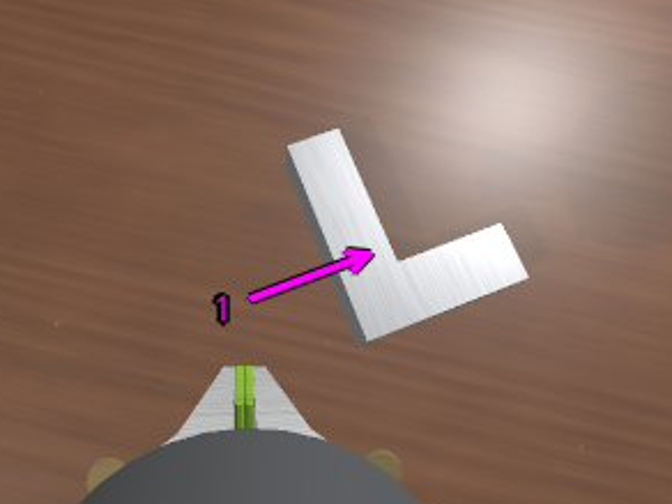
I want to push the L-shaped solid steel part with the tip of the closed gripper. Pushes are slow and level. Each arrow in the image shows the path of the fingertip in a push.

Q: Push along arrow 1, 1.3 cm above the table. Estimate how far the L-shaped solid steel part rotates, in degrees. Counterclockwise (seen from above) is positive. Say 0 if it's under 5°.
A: 0

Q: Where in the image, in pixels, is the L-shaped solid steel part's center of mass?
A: [385, 249]
